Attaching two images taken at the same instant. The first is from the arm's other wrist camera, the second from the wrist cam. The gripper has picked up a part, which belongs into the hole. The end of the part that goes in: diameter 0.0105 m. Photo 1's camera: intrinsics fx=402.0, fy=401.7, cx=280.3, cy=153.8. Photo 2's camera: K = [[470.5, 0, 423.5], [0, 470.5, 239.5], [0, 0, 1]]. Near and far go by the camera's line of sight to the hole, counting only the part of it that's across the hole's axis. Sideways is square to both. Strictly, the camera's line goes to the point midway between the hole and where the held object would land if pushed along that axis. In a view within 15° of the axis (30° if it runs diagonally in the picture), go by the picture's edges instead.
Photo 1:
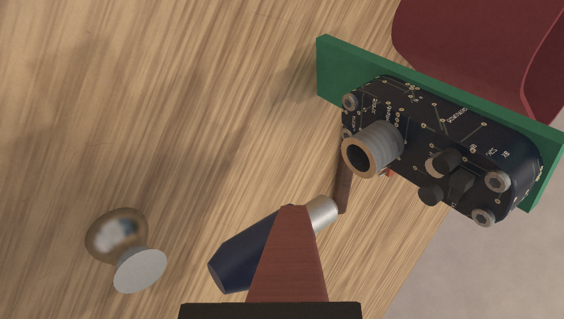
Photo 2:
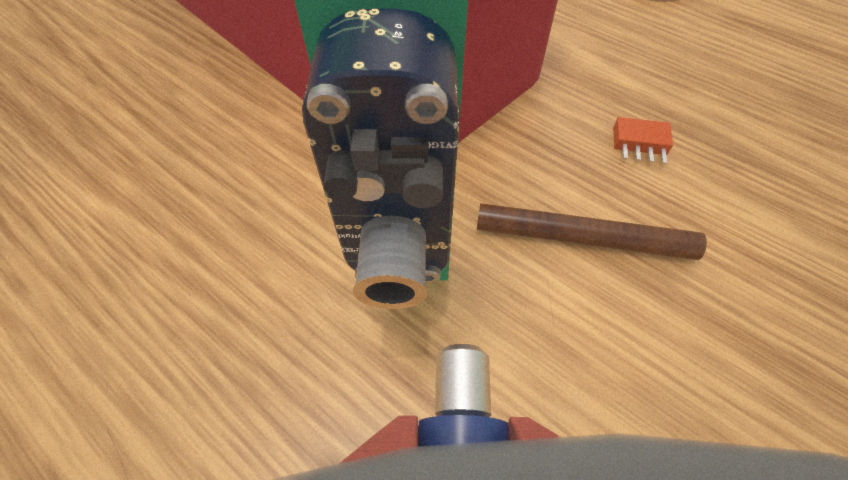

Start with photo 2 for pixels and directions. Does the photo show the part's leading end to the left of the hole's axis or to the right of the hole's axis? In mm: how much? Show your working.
Tip at (462, 349), hole at (390, 293)
Gap along the axis ≈ 12.1 mm
Pushed straight in, it lands at (460, 294)
Its miss has a component of 70.7 px to the right
Scale that way ≈ 4.68 px/mm
Offset = 70.7 / 4.68 = 15.1 mm
So: Right, 15.1 mm

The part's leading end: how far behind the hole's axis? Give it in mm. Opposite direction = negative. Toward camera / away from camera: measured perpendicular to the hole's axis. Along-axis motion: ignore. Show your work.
Photo 2: tip at (462, 349), hole at (390, 293)
Photo 1: tip at (330, 205), hole at (357, 158)
Let g be the gap along the axis, d the offset away from photo 2's camera, and s the offset to the right in photo 2
s ≈ 15.1 mm
In photo 2 it looks 10.5 mm out along the axis: 0.9 g + 0.44 d - 0.04 s = 10.5
In photo 1 it looks 8.5 mm across the axis (down is positive): -0.82 d + 0.58 s = 8.5
Solving: g = 12.2 mm, d = 0.3 mm
So: 0.3

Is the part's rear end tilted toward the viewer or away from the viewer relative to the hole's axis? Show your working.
Tip at (462, 349)
10 mm back along its center line: (462, 401)
If it were straight, that would be at (464, 400)
The difference has a component of 0.5 px away from the viewer
At about 1.38 px/mm, that's 0.5 / 1.38 = 0.4 mm
Its rear end leans asin(0.4 / 10) = 2° that way, so its tip points toward the viewer
So: Away

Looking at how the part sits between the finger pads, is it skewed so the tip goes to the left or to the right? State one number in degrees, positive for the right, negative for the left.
1
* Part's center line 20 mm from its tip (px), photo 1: (285, 234)
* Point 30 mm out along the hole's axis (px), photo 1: (290, 203)
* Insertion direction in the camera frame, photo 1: [0.78, -0.46, 0.43]
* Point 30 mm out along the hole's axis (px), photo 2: (381, 444)
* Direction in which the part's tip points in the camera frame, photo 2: [0.03, -0.86, 0.51]
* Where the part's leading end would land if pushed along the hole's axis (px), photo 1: (354, 188)

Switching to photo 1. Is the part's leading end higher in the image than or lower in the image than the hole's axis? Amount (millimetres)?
Lower, 8.0 mm

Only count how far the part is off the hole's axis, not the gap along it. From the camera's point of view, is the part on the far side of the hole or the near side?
The far side

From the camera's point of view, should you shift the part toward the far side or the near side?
The near side
